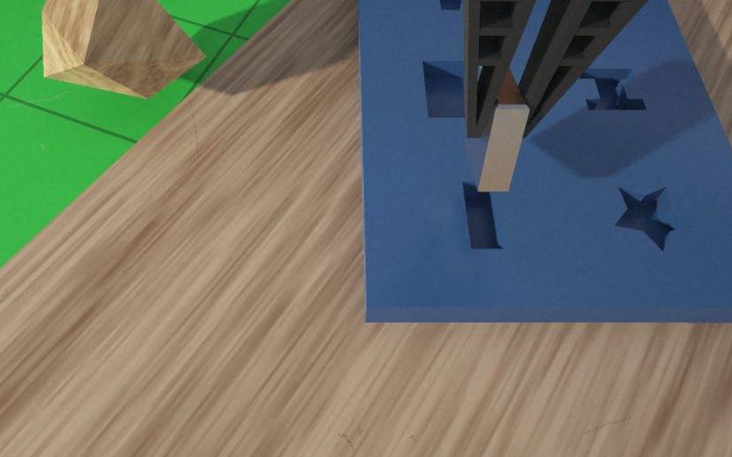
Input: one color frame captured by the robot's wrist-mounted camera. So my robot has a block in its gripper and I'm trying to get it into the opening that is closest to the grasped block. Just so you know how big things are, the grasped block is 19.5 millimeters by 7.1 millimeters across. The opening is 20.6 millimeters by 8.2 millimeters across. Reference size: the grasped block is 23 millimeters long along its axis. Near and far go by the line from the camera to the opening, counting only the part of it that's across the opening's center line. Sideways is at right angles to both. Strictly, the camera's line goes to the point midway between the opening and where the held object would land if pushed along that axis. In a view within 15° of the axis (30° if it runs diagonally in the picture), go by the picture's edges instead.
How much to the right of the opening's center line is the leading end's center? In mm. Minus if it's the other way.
-3.3
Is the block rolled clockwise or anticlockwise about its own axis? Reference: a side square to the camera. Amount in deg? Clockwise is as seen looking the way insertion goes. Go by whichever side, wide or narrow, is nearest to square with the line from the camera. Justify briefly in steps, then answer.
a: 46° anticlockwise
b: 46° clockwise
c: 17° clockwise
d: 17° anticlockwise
Across its leading end, its midline runs from (473, 168) to (496, 169)
Square to the camera, that would run from (473, 166) to (496, 171)
So it's rolled about 17° anticlockwise
Answer: d
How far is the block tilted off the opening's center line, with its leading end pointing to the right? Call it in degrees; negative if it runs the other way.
6
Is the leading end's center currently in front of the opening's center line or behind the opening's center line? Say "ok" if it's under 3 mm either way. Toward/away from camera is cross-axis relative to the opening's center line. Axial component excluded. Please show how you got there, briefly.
Leading end at (484, 169), opening at (482, 214)
Gap along the axis ≈ 13.1 mm
Pushed straight in, it lands at (474, 199)
Its miss has a component of 11.6 px away from the viewer
Scale that way ≈ 3.13 px/mm
Offset = 11.6 / 3.13 = 3.7 mm
Answer: behind
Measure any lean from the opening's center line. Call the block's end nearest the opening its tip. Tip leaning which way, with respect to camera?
Toward the camera.
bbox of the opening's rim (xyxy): [462, 181, 504, 249]
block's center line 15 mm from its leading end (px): (496, 115)
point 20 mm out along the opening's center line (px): (500, 167)
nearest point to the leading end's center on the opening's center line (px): (493, 184)
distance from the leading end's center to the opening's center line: 5.0 mm
